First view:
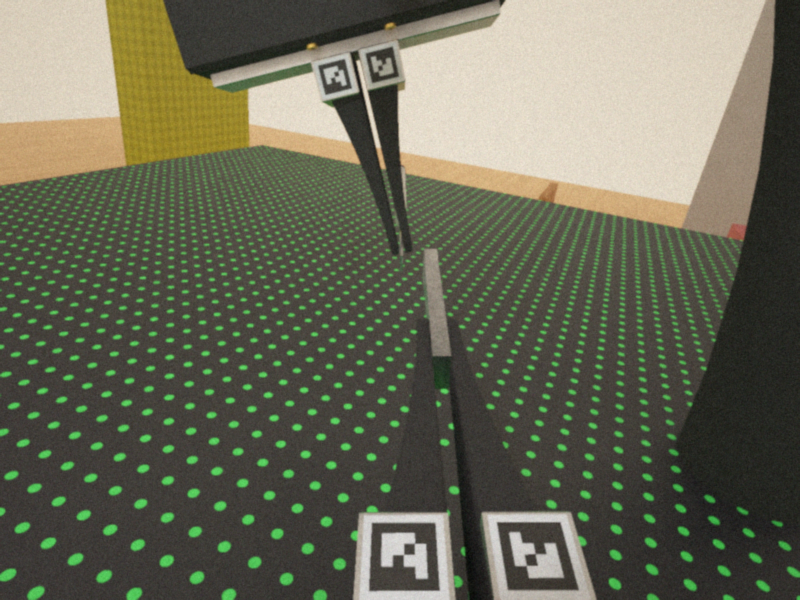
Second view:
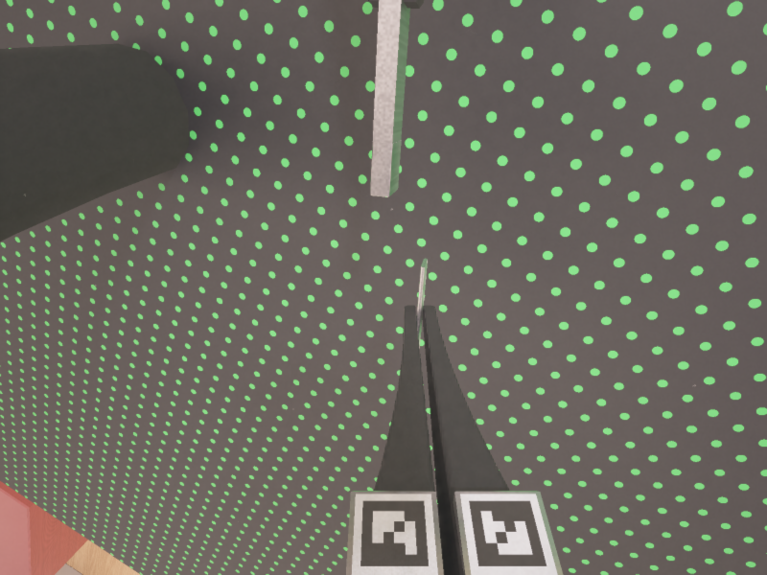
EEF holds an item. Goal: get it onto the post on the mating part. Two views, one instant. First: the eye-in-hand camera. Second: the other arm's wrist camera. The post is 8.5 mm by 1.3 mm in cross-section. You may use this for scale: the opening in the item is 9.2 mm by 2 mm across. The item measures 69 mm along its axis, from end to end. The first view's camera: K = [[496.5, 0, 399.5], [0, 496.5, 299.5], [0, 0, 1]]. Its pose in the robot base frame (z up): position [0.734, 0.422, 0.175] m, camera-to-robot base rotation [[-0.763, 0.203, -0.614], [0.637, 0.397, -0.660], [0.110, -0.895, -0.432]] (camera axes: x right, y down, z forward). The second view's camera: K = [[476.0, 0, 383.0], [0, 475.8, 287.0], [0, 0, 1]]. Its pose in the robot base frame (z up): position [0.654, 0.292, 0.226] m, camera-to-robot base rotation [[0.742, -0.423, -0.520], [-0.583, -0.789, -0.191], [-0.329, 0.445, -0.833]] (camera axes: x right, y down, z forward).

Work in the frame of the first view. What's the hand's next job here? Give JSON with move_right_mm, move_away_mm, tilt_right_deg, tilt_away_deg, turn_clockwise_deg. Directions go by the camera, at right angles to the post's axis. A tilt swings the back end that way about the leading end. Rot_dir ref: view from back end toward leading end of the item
{"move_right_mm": -12.5, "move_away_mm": 12.1, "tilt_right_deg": 0, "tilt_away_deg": -2, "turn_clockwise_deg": -1}
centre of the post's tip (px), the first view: [401, 263]
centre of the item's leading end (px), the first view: [429, 262]
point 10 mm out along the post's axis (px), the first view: [401, 273]
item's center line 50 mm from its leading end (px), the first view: [437, 334]
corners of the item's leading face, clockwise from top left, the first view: [423, 248], [436, 248], [435, 275], [422, 275]
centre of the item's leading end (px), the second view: [384, 192]
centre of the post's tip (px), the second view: [424, 262]
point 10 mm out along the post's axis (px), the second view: [426, 233]
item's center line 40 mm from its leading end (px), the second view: [393, 35]
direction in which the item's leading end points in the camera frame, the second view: [-0.06, 0.93, 0.37]
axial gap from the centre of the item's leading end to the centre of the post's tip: 24.5 mm
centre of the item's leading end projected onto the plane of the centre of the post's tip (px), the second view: [380, 272]
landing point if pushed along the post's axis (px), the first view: [426, 238]
